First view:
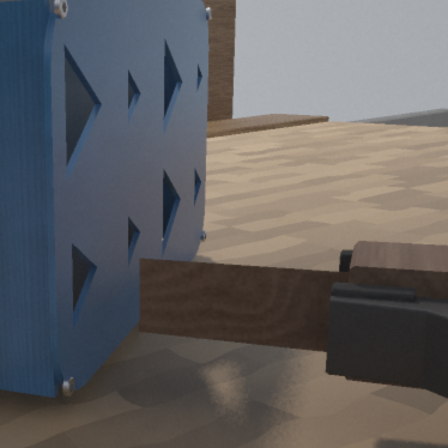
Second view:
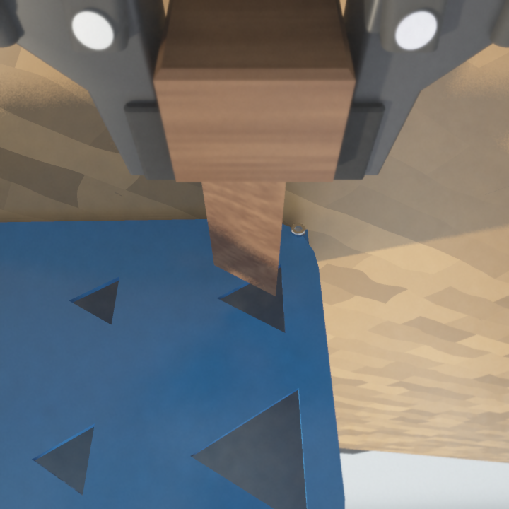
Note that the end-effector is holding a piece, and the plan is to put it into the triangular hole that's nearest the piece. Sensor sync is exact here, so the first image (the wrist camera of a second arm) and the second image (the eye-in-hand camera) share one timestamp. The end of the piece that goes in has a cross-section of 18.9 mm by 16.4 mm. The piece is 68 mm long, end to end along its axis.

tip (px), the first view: (145, 289)
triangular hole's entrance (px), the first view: (81, 280)
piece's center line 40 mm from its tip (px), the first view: (316, 304)
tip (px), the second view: (254, 265)
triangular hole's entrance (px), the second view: (261, 297)
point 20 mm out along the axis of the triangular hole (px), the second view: (262, 262)
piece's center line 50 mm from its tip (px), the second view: (254, 117)
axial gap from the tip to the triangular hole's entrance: 16.2 mm
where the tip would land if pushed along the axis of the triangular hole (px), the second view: (254, 292)
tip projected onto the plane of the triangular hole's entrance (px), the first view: (83, 284)
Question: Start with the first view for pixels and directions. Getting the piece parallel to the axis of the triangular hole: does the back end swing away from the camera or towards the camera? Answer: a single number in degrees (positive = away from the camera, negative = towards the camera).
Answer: 0
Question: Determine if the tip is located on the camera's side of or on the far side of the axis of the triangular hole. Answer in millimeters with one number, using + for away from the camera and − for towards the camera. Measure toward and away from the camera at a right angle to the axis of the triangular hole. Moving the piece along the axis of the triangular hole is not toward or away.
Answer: 2.4
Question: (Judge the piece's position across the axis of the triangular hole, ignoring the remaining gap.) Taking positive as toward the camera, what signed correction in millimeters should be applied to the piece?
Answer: +2.4 mm
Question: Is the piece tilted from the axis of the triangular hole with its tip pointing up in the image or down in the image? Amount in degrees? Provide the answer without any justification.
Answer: 0 deg
